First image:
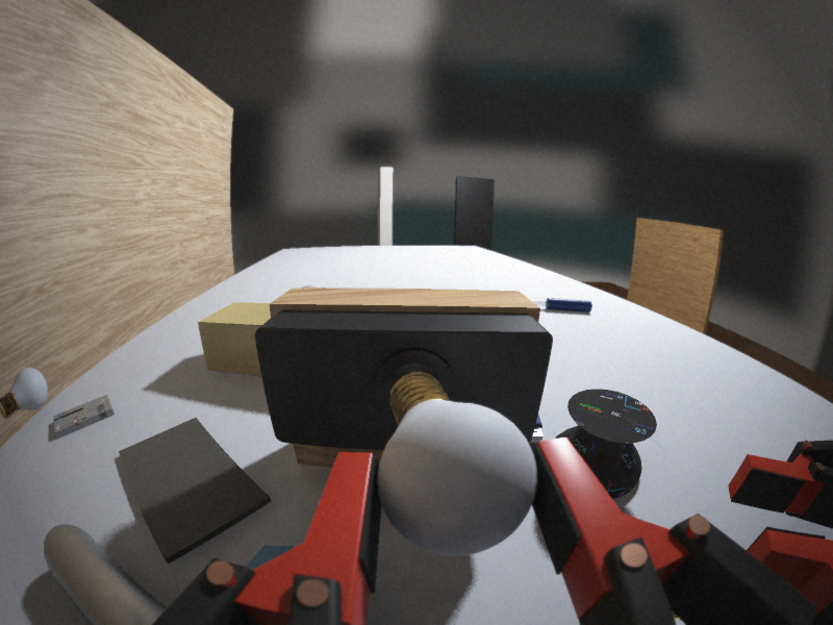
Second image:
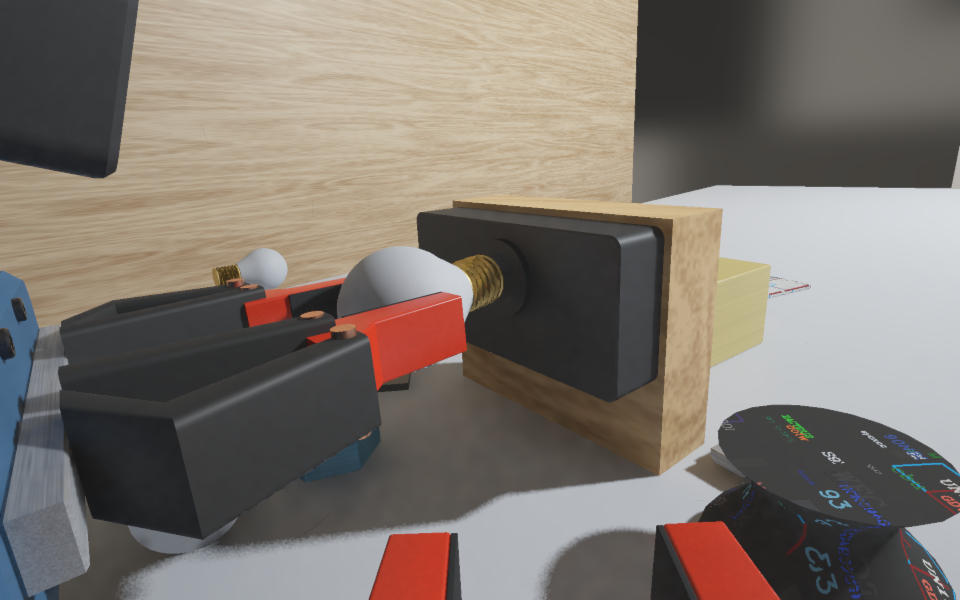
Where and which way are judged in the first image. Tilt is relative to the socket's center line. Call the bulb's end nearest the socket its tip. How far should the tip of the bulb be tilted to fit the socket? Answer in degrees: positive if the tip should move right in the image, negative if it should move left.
+14°

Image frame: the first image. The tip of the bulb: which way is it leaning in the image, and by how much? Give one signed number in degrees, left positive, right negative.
14°

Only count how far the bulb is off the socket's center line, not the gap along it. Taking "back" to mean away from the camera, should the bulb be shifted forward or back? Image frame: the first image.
back
